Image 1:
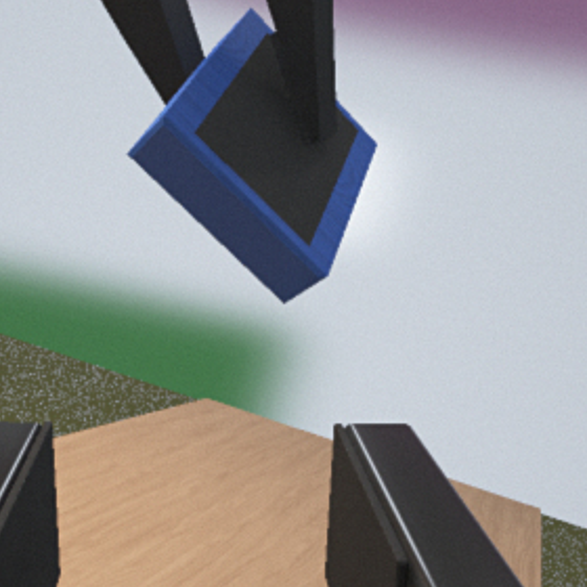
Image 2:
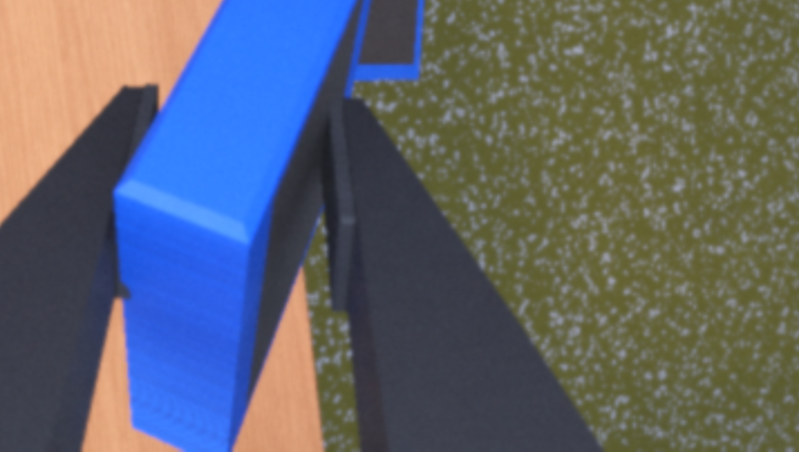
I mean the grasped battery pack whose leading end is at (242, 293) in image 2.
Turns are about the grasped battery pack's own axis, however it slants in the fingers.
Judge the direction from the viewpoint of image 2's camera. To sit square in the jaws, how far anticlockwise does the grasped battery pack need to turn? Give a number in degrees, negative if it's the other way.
+19
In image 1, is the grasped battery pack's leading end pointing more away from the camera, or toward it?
Toward
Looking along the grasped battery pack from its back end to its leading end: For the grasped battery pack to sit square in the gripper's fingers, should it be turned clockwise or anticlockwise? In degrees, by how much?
19 deg anticlockwise
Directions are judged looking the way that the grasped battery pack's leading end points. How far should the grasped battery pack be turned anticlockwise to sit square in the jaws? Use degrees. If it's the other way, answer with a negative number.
+19
